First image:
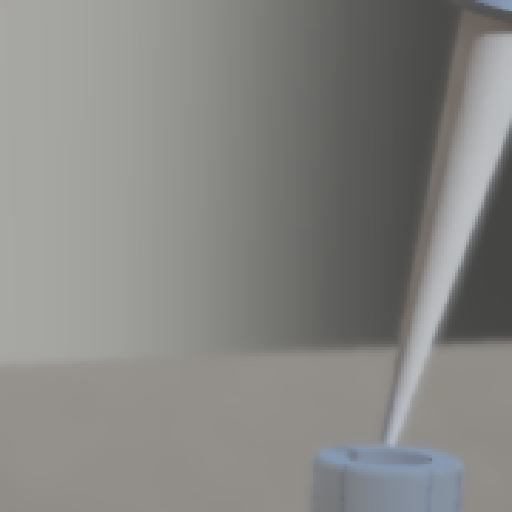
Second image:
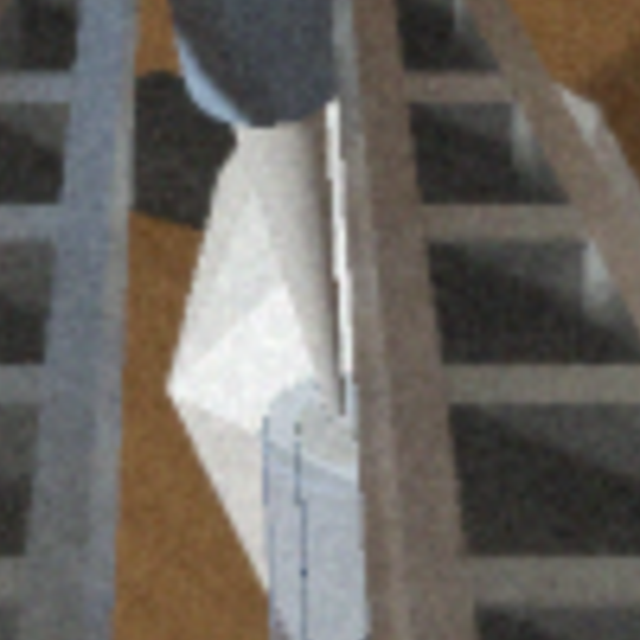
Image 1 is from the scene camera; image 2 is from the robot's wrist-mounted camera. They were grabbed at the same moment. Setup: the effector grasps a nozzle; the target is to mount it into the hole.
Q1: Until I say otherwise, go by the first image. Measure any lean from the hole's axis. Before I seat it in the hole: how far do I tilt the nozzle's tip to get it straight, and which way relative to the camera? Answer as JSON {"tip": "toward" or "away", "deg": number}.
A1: {"tip": "toward", "deg": 7}
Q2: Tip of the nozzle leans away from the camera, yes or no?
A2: Yes
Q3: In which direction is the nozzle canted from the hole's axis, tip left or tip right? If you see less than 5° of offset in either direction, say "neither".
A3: left
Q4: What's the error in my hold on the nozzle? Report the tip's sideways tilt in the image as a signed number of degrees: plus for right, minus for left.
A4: -12°
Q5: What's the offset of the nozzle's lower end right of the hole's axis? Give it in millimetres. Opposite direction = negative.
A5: 0
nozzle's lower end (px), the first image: (388, 441)
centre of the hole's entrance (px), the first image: (388, 457)
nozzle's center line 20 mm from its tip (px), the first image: (454, 198)
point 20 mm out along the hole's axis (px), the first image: (401, 203)
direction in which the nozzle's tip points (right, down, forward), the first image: [-0.23, 0.91, 0.35]
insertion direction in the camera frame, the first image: [-0.04, 0.97, 0.23]
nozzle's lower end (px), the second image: (336, 411)
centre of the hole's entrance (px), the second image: (346, 426)
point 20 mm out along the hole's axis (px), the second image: (338, 189)
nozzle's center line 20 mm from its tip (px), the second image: (300, 222)
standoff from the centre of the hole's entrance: 1 mm
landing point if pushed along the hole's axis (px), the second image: (337, 426)
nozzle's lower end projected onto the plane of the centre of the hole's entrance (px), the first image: (387, 458)
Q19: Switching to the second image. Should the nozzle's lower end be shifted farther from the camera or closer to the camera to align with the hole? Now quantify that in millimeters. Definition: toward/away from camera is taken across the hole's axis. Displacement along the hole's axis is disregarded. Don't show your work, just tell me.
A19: 0 mm
